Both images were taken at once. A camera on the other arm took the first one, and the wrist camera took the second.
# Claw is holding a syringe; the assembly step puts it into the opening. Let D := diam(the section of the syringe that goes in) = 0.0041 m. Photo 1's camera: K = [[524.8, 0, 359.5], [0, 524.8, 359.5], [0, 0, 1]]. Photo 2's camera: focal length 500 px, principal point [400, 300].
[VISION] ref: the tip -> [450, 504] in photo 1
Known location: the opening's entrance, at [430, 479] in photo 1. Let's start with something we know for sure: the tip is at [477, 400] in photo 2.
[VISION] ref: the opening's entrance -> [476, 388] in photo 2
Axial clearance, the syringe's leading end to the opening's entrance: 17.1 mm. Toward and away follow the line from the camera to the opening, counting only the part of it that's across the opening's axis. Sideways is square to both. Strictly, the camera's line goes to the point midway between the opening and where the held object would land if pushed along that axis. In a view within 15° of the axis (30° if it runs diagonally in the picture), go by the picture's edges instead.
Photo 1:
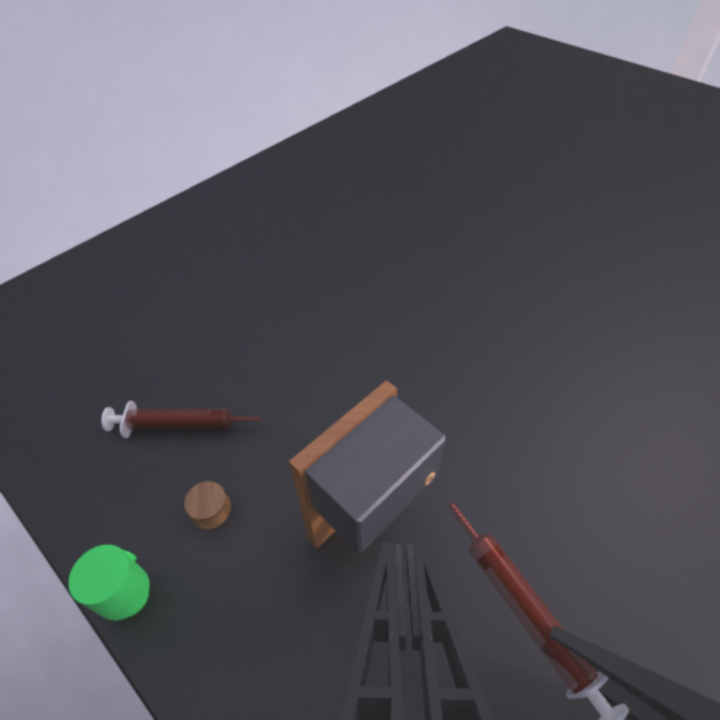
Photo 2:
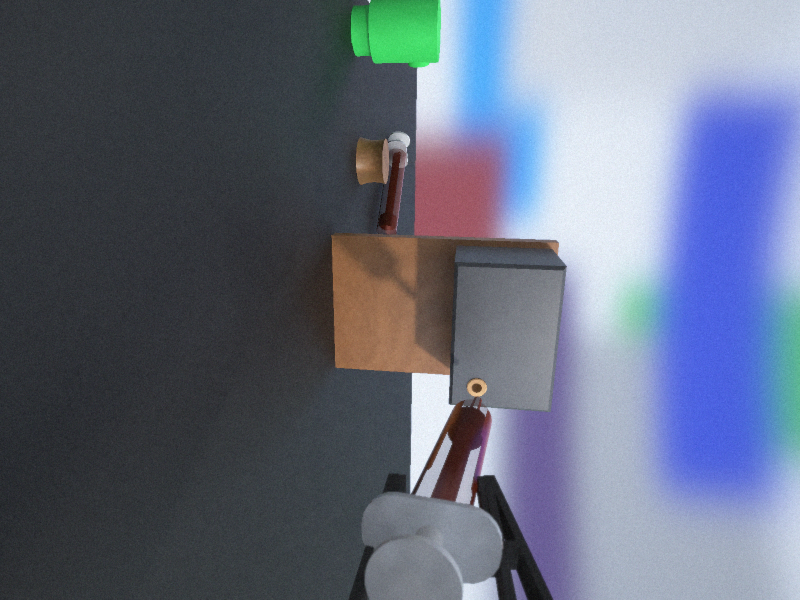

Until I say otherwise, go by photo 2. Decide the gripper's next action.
Swing the syringe's back end 6 degrees to the right and 12 degrees away from the viewer, pivoting on its tip. Move the syringe 3.3 mm away from the viewer. Then guide it straight in.
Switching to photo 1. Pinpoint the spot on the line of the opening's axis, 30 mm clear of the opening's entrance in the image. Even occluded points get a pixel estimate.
[474, 516]
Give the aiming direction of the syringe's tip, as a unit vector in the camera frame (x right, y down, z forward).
[-0.55, -0.72, 0.43]
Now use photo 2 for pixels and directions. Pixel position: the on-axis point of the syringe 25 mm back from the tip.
[470, 420]
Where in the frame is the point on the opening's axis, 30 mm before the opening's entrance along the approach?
[478, 425]
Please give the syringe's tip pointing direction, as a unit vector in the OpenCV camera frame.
[0.25, -0.09, 0.96]
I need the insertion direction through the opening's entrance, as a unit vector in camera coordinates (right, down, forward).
[0.13, -0.28, 0.95]
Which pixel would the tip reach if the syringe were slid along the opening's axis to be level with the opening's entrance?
[476, 381]
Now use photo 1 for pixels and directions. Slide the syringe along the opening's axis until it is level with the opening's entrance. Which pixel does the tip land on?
[426, 483]
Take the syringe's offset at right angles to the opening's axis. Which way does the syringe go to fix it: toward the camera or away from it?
Away from the camera, 1.2 mm.
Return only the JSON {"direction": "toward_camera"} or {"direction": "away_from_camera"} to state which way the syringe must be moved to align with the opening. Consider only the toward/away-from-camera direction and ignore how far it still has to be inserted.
{"direction": "away_from_camera"}
